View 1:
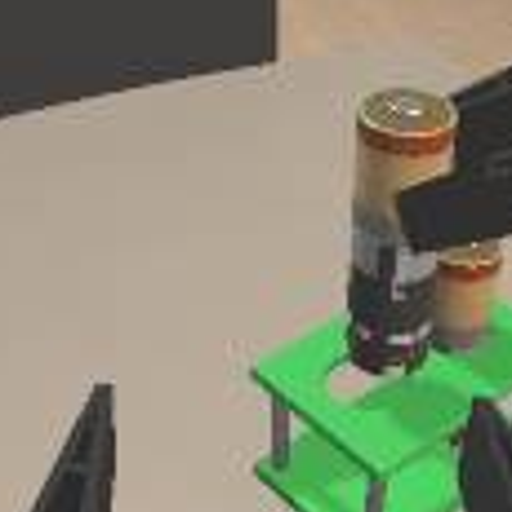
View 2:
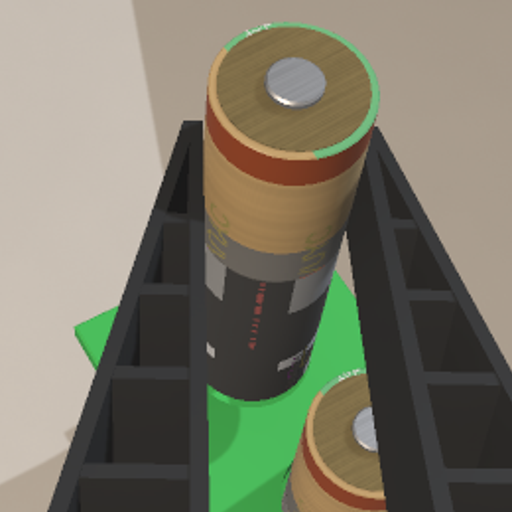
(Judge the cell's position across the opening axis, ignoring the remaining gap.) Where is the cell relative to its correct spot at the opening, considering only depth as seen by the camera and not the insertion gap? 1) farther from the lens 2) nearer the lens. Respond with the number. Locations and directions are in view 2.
2
